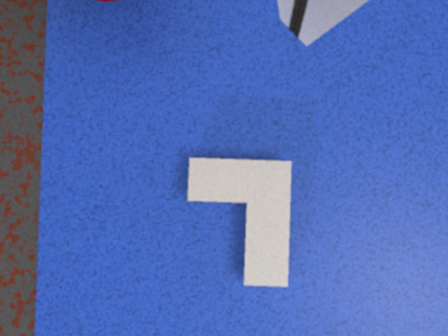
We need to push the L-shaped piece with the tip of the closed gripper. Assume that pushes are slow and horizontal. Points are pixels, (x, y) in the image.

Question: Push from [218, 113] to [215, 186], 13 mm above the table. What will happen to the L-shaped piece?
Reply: It slides, and turns counterclockwise by about 20° (seen from above).
